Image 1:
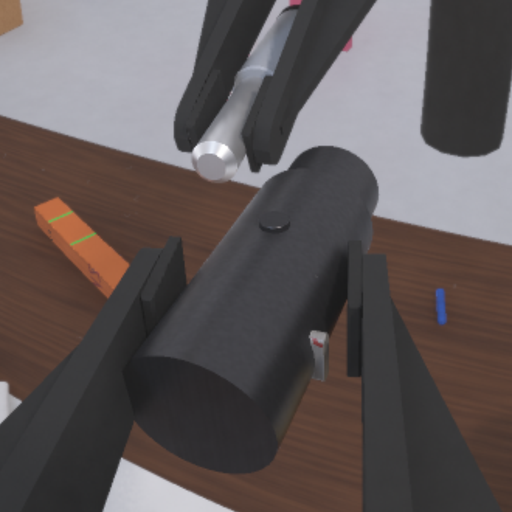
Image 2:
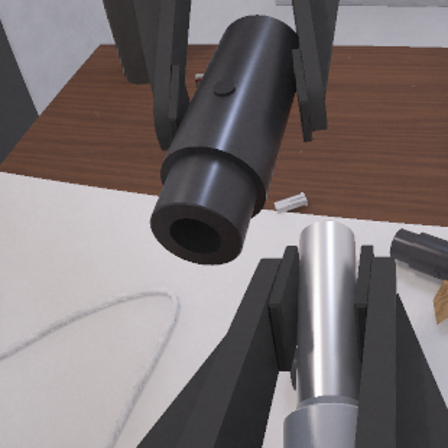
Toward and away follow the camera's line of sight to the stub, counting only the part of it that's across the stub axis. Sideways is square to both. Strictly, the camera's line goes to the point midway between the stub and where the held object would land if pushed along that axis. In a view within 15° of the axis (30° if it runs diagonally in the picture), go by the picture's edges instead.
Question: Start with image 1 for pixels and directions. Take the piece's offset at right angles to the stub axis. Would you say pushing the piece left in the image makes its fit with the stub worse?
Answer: No
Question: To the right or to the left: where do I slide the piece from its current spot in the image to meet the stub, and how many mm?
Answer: To the left, 24.2 mm
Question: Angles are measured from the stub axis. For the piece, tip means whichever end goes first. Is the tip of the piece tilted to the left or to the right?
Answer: The tip is tilted to the right.
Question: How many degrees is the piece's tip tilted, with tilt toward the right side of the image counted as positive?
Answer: 8°
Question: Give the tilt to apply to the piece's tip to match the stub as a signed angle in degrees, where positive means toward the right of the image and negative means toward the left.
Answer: -8°
